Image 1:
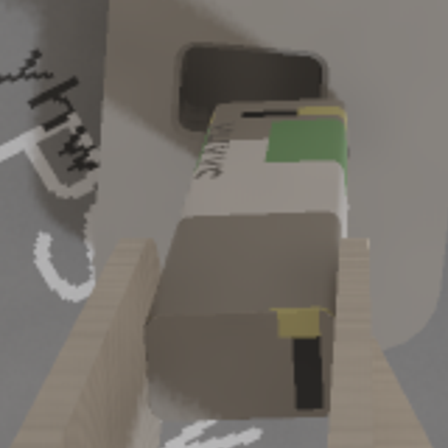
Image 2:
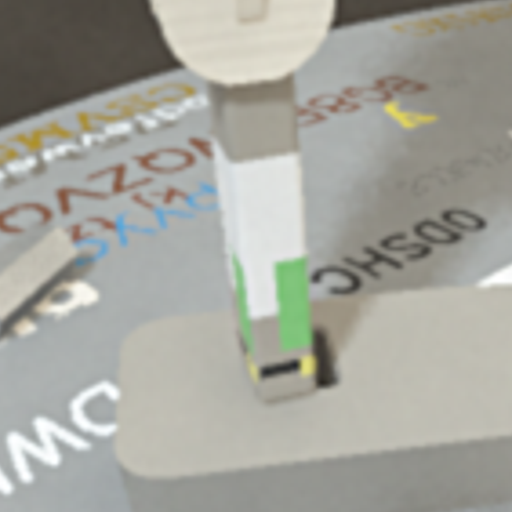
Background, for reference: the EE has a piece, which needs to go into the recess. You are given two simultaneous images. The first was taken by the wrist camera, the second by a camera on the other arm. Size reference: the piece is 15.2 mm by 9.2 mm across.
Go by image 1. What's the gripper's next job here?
Tilt the piece's tail end 2° right, pivoting on its tip. Turn it 8° clockwise, as seen from its tail end. Move the piece 4 mm left and 4 mm towards the camera. Then slide it straight in.
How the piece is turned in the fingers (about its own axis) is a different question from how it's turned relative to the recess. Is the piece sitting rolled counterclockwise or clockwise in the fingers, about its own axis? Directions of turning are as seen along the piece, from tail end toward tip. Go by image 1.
counterclockwise
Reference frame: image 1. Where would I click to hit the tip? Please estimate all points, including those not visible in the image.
[281, 139]
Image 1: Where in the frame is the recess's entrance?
[249, 95]
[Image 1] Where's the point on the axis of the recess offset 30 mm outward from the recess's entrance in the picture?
[240, 175]
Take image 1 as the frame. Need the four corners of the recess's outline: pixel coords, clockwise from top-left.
[182, 46], [323, 59], [315, 144], [176, 131]
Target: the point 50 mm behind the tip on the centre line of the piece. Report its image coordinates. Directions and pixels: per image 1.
[251, 312]
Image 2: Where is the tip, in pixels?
[275, 368]
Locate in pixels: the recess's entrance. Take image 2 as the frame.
[300, 357]
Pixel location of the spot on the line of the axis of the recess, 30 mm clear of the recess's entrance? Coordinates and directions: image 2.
[292, 190]
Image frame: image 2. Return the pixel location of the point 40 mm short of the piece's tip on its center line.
[252, 126]
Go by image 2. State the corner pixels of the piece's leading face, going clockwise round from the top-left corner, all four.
[237, 349], [291, 337], [317, 389], [258, 402]
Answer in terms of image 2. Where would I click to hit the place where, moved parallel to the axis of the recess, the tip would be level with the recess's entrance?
[276, 375]
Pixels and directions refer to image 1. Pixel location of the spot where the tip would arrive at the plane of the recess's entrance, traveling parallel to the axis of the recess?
[281, 136]
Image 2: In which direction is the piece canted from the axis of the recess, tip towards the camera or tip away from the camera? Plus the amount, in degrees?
towards, 2°
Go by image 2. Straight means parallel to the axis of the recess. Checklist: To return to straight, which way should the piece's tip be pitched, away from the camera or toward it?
The tip should be pitched 2° away from the camera.
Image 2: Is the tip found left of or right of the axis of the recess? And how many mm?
left, 4 mm
